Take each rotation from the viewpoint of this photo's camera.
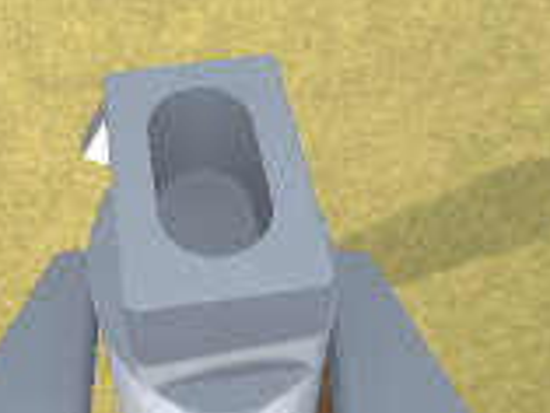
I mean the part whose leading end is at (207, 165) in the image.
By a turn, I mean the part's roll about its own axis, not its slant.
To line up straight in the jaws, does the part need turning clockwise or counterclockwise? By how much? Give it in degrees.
clockwise, 8°
